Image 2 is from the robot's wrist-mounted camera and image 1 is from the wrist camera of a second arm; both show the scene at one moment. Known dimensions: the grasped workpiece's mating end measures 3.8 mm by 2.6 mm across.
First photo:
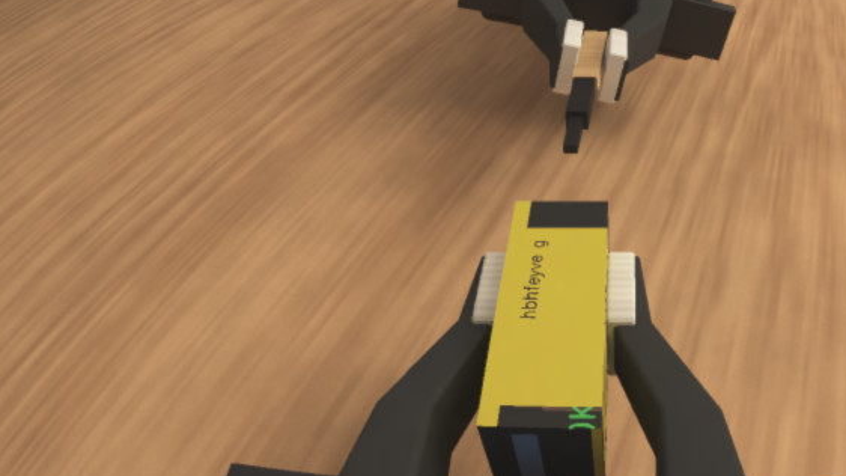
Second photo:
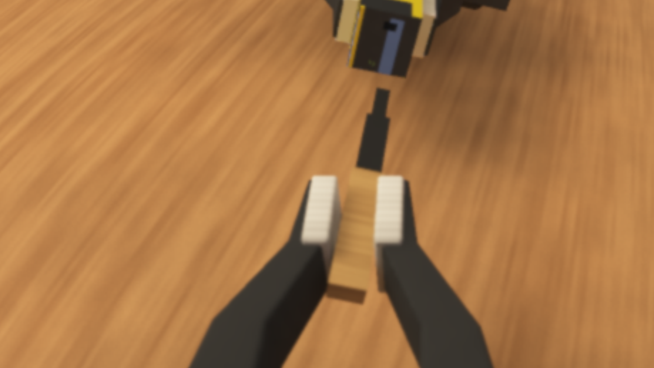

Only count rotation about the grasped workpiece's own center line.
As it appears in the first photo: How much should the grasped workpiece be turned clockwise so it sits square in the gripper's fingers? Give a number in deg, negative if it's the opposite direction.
13

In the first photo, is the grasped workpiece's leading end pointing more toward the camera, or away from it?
Toward
